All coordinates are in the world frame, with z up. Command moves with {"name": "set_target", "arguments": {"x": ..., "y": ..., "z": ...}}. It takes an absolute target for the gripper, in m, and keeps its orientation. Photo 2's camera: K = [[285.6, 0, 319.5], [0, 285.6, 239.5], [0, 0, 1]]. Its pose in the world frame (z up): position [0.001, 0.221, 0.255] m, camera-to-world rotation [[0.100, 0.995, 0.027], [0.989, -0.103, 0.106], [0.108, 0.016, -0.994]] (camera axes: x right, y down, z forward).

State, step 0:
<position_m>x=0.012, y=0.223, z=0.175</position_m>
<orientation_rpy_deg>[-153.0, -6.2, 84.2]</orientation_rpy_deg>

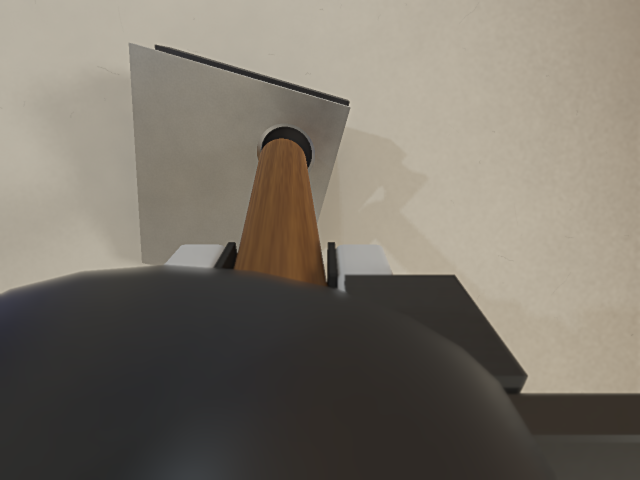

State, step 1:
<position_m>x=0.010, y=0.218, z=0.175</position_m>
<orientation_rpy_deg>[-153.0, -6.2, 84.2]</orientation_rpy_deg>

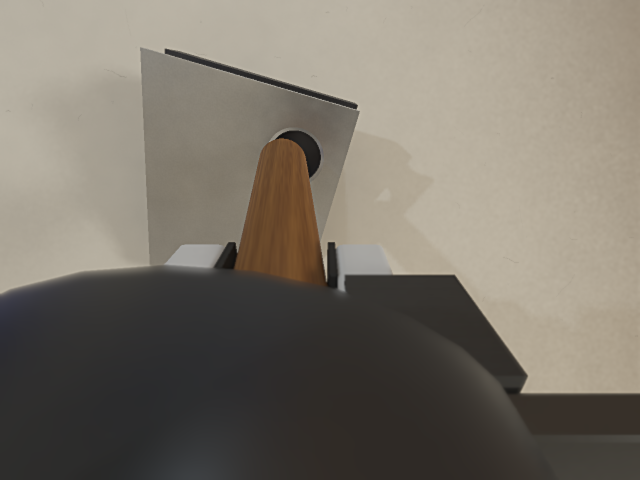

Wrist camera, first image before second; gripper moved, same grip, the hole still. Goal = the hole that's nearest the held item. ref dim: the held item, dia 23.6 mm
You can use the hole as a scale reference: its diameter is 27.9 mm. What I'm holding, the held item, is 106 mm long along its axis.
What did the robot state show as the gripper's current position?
x=0.010, y=0.218, z=0.175
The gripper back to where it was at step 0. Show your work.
Now at x=0.010, y=0.218, z=0.175
Move by x=0.002, y=0.005, z=0.000
x: 0.010 + 0.002 = 0.012
y: 0.218 + 0.005 = 0.223
z: 0.175 + 0.000 = 0.175
Answer: {"name": "set_target", "arguments": {"x": 0.012, "y": 0.223, "z": 0.175}}
